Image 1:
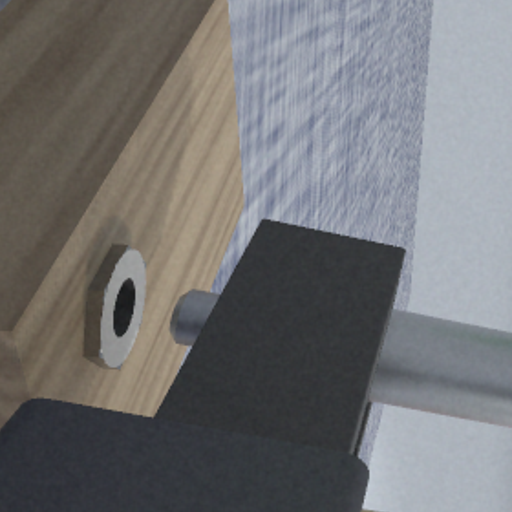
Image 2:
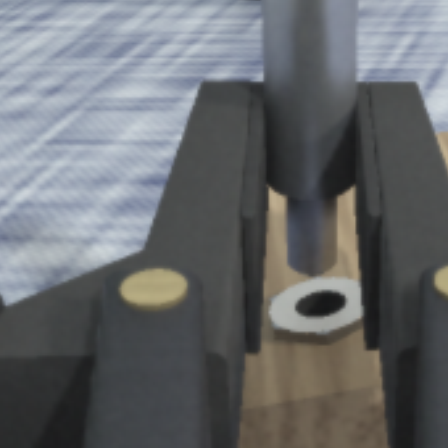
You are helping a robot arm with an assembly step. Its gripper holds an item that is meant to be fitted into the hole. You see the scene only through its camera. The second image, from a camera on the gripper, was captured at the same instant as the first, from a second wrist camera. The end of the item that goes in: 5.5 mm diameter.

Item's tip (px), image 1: (176, 314)
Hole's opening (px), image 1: (124, 307)
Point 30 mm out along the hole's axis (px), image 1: (424, 326)
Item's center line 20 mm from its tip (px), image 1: (374, 353)
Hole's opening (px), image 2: (321, 304)
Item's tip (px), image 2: (312, 266)
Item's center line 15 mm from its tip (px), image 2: (311, 145)
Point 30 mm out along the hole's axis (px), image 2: (281, 53)
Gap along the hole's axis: 5.4 mm
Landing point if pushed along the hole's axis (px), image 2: (318, 308)
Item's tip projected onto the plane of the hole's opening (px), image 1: (120, 311)

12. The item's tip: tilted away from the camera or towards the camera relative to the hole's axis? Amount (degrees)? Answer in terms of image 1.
3 degrees towards

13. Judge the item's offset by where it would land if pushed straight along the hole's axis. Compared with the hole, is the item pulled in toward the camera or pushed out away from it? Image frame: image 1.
Pulled in

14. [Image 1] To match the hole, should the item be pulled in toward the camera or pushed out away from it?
Pushed out

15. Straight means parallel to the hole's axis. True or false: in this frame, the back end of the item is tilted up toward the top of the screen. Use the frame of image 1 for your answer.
False

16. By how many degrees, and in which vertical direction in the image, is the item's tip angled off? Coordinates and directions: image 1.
8° up
